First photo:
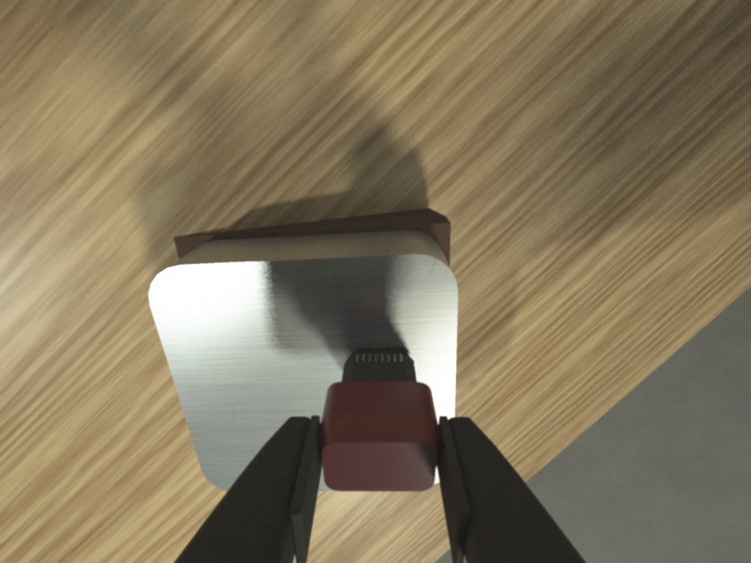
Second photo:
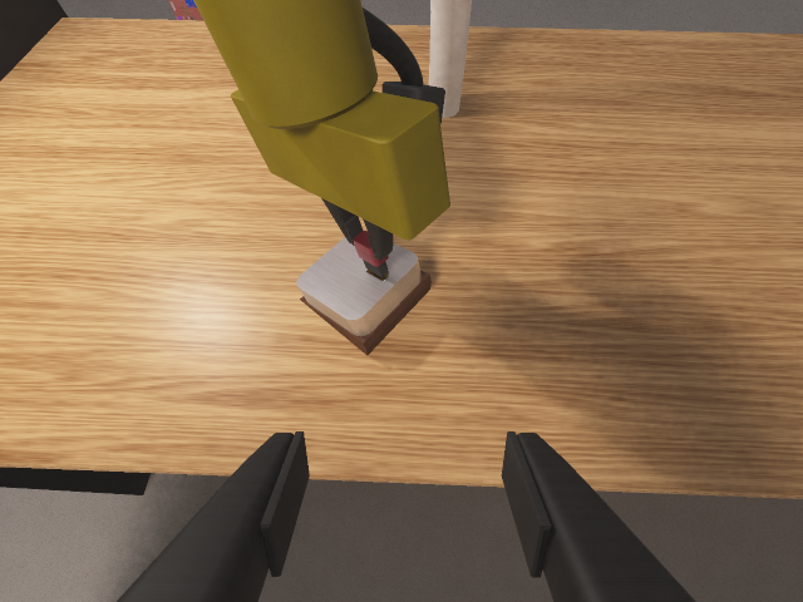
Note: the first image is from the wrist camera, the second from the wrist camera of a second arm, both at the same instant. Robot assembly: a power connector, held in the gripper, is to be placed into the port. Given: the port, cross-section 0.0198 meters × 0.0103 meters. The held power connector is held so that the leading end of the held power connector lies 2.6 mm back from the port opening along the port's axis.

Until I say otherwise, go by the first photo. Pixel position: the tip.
(379, 368)

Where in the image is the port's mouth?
(379, 365)

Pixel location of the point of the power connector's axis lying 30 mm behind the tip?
(379, 457)

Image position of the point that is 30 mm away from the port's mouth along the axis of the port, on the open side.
(379, 450)

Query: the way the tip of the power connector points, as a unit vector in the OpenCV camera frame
[0.01, -0.39, 0.92]

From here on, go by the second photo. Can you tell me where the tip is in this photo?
(378, 269)

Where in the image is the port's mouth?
(378, 272)

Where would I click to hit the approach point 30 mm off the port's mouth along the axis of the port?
(368, 245)

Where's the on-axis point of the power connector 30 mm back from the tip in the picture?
(368, 242)

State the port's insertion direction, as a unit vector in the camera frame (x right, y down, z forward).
[0.20, 0.62, 0.76]

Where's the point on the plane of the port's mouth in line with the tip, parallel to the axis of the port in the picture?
(379, 271)

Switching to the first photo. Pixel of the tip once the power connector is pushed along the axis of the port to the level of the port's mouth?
(379, 363)

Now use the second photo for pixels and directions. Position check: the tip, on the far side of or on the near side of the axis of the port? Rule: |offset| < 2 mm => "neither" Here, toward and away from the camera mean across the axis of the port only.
neither

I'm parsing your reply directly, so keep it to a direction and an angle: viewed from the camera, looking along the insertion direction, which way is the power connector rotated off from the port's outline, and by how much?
clockwise 3°

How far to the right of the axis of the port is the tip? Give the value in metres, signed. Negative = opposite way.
+0.001

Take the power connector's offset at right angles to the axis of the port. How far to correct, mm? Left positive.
1 mm

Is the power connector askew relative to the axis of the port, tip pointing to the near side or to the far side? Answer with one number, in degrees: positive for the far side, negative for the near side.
0

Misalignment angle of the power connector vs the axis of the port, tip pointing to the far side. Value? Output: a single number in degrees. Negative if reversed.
0
